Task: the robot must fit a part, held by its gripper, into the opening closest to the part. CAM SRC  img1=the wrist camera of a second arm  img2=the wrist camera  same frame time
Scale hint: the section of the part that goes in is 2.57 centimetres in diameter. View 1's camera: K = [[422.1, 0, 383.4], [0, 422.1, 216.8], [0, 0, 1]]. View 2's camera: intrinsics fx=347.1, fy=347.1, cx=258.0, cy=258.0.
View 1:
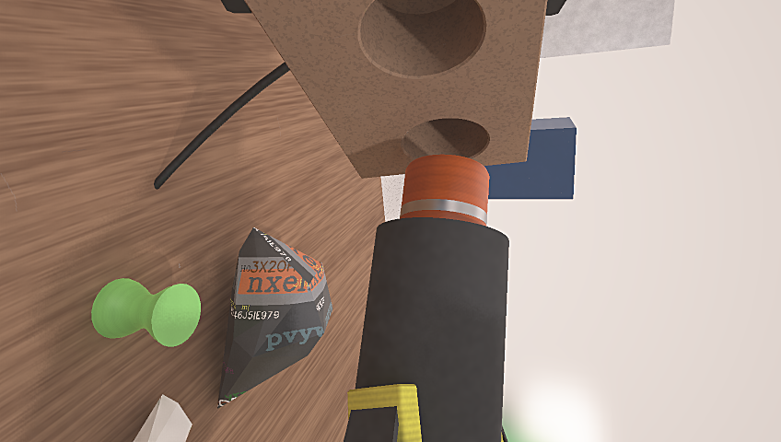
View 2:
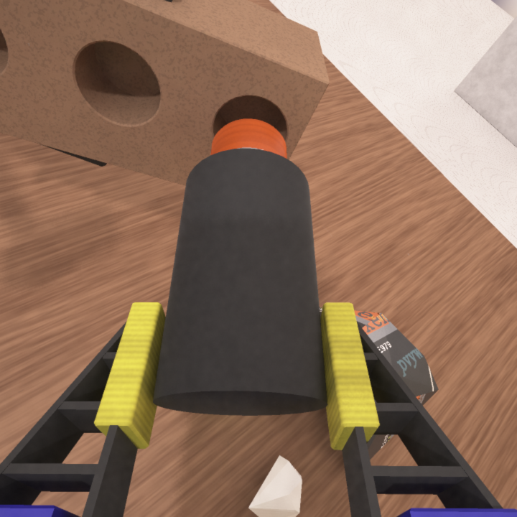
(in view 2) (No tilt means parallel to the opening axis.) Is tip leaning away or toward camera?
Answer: toward

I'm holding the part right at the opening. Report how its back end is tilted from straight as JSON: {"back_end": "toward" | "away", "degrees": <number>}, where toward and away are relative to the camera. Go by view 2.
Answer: {"back_end": "away", "degrees": 8.0}

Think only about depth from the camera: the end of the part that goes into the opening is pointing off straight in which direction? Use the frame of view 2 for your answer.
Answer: Toward the camera
